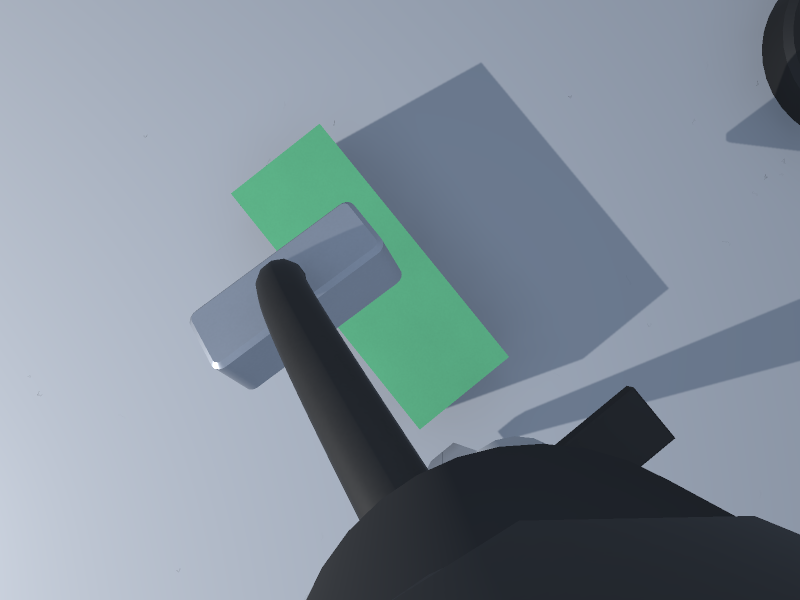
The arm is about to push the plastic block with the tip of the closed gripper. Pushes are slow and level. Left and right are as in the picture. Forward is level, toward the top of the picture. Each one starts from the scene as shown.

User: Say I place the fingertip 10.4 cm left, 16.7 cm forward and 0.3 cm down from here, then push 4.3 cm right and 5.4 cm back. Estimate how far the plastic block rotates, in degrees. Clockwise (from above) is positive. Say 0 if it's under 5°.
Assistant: 0

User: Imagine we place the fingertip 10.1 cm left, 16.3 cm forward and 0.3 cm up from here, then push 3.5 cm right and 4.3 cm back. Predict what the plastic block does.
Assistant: It slides along with almost no turn.

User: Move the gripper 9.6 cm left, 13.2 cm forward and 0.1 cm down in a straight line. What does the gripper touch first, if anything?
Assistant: The plastic block
